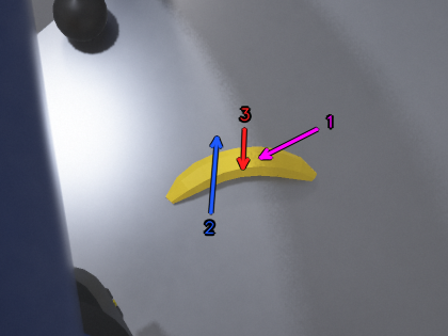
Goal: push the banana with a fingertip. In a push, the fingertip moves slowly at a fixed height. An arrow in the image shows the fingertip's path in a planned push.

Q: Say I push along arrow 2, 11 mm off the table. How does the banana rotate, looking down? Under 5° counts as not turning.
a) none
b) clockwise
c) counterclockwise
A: b
